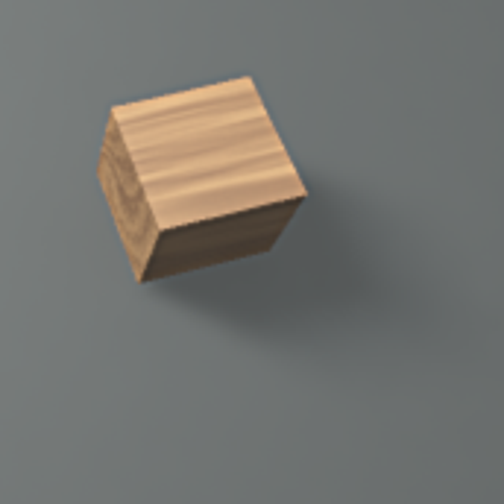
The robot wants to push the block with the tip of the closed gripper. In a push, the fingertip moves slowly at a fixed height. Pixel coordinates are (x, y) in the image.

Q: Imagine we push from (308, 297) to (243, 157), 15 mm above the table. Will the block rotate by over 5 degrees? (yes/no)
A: yes
